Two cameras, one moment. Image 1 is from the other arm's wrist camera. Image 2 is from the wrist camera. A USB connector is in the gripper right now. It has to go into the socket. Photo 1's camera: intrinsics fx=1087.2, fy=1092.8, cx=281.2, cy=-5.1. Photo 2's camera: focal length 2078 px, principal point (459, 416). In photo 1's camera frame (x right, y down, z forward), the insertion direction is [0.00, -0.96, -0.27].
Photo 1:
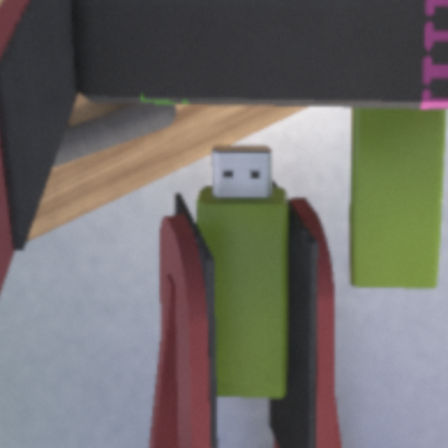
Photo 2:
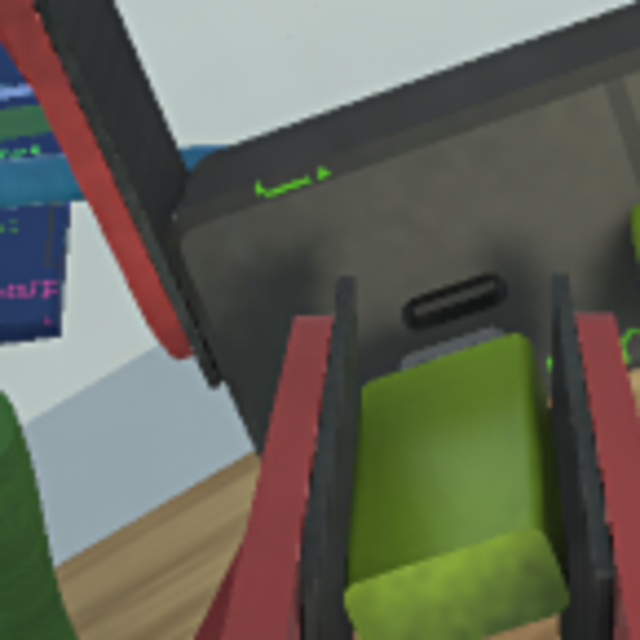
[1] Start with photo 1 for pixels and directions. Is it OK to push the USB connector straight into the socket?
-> Yes. It's lined up and straight, so guide it straight in.

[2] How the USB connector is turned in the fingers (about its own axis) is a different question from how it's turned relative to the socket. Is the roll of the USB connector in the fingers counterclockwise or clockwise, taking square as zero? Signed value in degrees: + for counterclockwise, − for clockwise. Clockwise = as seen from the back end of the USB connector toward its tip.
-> 20
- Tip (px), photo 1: (241, 147)
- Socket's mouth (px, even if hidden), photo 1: (241, 70)
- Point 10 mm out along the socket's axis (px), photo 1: (241, 140)
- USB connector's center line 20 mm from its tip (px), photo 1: (243, 279)
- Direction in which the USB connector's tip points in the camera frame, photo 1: [0.00, -0.96, -0.27]
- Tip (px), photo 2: (454, 354)
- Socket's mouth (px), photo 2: (454, 302)
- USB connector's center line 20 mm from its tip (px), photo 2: (455, 470)
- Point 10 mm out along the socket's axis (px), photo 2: (454, 349)
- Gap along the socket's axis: 11.1 mm
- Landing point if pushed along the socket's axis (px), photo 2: (454, 301)
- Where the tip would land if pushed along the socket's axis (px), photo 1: (241, 70)

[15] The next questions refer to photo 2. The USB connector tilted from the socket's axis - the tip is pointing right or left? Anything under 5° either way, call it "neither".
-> neither
